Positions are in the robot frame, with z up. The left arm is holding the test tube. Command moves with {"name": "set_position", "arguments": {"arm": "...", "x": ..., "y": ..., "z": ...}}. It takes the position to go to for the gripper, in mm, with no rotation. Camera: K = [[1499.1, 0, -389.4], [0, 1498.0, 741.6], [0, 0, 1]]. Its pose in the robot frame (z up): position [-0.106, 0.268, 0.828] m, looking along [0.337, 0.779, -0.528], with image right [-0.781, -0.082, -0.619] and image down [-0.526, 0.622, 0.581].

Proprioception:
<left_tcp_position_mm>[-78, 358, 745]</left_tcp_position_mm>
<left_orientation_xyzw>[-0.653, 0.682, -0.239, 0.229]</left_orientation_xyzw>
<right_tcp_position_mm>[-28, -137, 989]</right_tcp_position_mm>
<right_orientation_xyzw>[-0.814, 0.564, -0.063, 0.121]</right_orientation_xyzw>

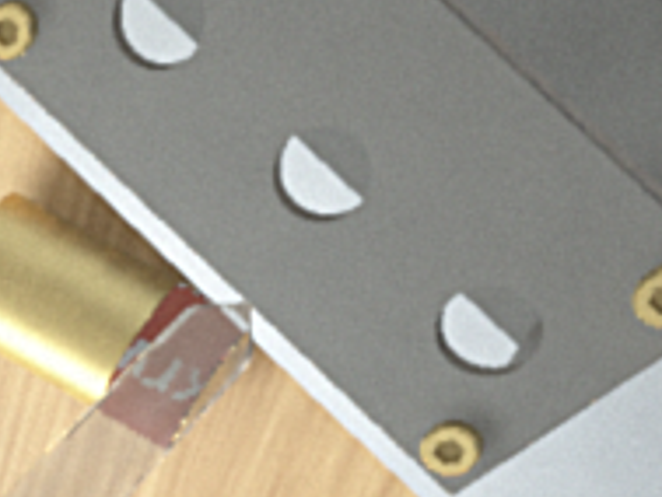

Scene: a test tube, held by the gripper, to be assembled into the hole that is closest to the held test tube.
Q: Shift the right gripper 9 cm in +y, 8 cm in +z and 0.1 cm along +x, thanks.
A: {"name": "set_position", "arguments": {"arm": "right", "x": -27, "y": -47, "z": 1069}}
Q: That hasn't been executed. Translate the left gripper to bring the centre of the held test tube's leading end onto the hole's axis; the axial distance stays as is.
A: {"name": "set_position", "arguments": {"arm": "left", "x": -74, "y": 357, "z": 745}}
